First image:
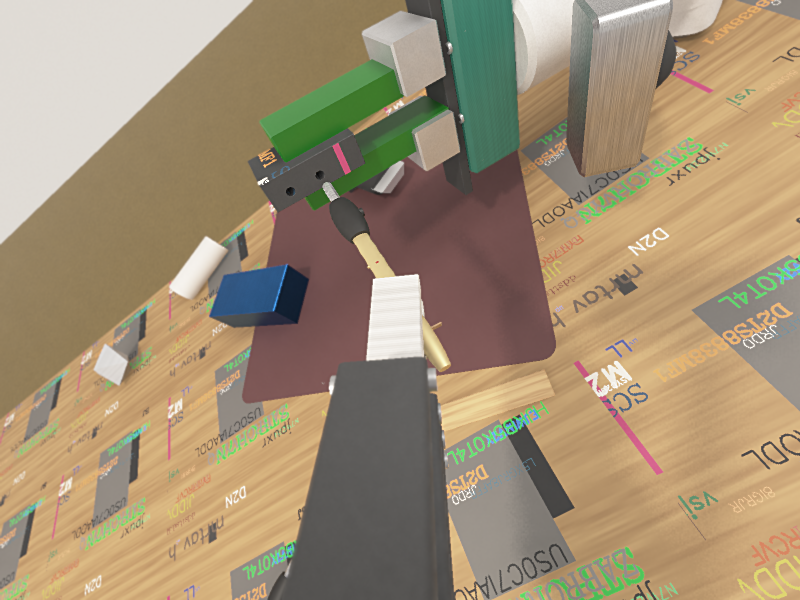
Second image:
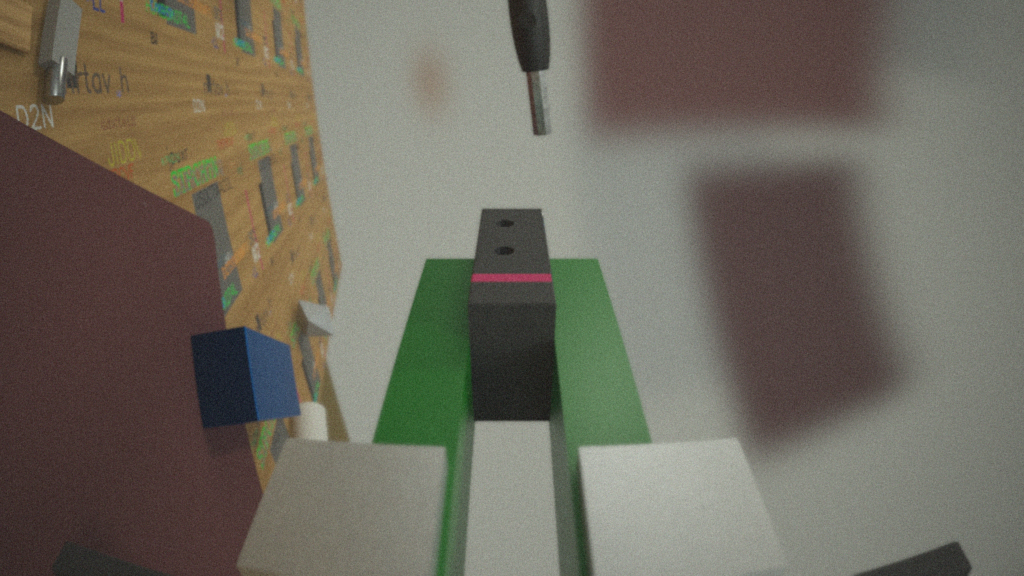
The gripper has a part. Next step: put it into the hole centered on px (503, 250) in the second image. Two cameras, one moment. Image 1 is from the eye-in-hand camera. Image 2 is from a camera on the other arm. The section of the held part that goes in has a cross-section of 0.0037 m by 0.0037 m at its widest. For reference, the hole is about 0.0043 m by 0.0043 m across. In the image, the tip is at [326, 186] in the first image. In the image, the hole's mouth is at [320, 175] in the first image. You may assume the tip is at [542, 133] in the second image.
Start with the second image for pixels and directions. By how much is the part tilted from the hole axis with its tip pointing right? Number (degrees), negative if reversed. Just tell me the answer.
7

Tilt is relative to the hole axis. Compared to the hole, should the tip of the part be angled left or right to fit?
Left.

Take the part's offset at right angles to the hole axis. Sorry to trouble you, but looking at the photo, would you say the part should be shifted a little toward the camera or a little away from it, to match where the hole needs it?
toward

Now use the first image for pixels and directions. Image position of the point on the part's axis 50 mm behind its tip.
[378, 266]

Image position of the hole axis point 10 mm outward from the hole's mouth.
[327, 184]

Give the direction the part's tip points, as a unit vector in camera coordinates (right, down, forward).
[-0.45, -0.70, 0.56]

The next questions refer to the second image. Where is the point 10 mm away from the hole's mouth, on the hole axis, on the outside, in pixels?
[503, 206]

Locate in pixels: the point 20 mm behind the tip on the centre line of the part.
[531, 34]

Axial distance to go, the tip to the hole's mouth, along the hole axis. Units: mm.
25 mm

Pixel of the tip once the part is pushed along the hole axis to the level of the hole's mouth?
[540, 247]

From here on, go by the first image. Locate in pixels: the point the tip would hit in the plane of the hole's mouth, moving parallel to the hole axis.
[309, 162]

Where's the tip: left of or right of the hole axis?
Left

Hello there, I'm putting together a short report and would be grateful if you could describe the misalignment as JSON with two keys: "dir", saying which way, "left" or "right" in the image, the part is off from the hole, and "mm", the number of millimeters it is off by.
{"dir": "left", "mm": 4}
